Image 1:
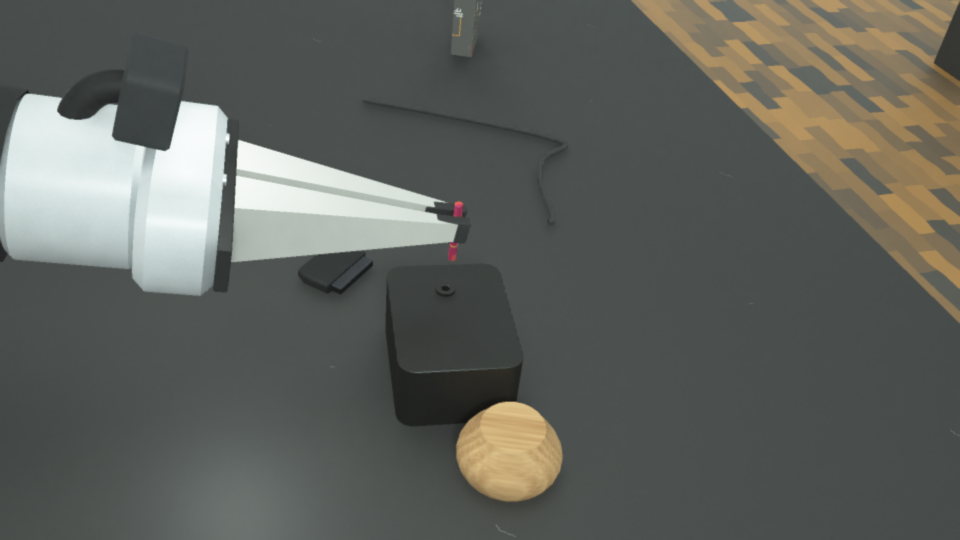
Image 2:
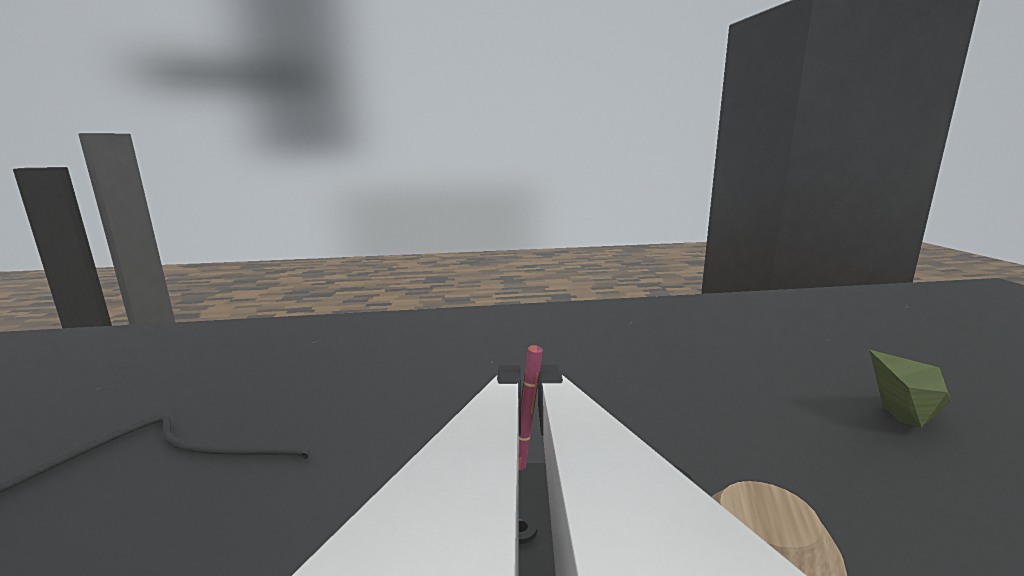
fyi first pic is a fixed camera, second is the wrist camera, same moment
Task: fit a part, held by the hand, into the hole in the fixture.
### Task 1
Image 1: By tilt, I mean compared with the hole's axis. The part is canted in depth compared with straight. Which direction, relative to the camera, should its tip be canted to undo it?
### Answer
Toward the camera
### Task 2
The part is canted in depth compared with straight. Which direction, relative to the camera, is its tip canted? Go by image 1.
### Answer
Away from the camera
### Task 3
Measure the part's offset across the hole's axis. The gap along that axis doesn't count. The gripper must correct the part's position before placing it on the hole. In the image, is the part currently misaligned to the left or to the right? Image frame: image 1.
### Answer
To the right
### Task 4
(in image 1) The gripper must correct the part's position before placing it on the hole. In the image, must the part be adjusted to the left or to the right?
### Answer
To the left
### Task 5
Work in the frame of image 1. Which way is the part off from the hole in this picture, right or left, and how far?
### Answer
Right, 2.0 mm
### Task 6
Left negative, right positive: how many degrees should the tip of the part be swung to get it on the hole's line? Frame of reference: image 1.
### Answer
2°
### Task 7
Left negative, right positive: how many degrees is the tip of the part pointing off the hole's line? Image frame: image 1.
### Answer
-2°
